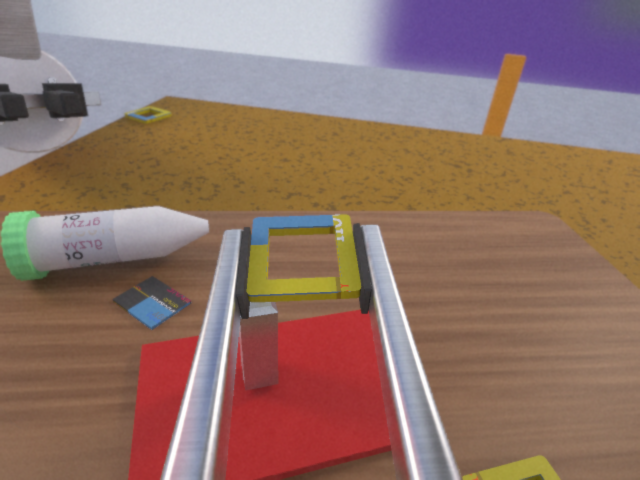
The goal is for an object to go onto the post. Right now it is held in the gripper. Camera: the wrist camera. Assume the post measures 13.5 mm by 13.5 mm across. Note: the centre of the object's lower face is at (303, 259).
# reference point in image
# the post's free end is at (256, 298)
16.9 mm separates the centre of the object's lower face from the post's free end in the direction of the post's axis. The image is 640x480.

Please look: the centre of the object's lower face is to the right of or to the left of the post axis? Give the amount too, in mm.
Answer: right, 16.5 mm
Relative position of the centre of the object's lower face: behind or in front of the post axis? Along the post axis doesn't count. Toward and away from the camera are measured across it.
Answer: behind
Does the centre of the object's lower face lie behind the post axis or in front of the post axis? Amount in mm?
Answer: behind, 0.9 mm
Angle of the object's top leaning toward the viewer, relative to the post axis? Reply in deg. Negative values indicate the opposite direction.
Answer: 10
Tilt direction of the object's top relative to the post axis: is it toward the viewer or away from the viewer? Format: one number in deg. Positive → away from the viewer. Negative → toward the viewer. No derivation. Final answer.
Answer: -10
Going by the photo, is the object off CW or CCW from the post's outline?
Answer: It's off 12° CW.
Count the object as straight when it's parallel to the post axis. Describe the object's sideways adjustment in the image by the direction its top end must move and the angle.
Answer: Right, 4°
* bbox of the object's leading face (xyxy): [247, 222, 360, 303]
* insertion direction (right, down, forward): [-0.06, 0.82, 0.56]
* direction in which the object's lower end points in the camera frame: [-0.01, 0.71, 0.71]
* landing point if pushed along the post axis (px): (301, 296)
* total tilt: 11 degrees
